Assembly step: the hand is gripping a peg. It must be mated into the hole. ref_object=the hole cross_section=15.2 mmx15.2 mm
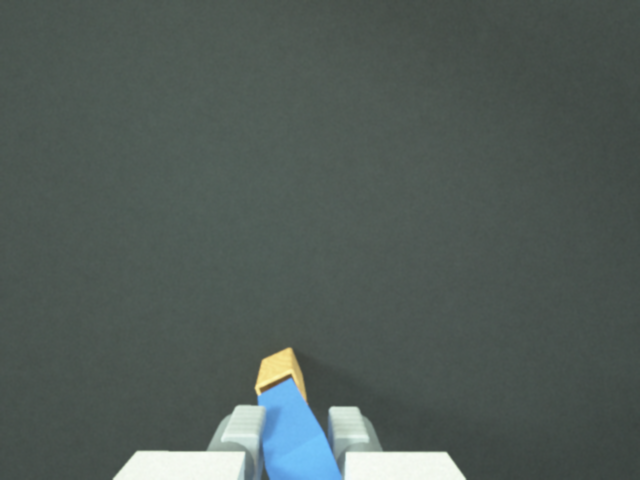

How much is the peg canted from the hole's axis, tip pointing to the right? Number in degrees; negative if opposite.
-6.5

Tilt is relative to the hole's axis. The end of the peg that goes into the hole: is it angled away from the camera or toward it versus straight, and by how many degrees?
Away from the camera, 5.6°

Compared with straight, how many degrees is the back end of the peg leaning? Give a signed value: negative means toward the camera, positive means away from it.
-5.6°

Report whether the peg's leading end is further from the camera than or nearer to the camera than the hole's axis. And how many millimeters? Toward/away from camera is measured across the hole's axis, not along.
0.1 mm further

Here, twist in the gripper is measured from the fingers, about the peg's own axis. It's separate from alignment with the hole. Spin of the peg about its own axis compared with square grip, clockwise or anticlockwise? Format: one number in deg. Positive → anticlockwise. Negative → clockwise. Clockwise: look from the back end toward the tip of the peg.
25.6

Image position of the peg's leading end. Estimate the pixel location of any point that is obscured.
(281, 404)

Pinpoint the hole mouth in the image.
(281, 396)

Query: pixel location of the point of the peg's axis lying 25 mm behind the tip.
(290, 428)

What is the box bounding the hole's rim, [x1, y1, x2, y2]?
[258, 372, 304, 421]

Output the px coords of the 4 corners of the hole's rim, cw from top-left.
(258, 388), (291, 372), (304, 405), (271, 421)

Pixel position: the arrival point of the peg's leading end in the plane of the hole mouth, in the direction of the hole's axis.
(281, 397)

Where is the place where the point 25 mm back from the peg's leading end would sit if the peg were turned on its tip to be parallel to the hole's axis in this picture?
(281, 437)
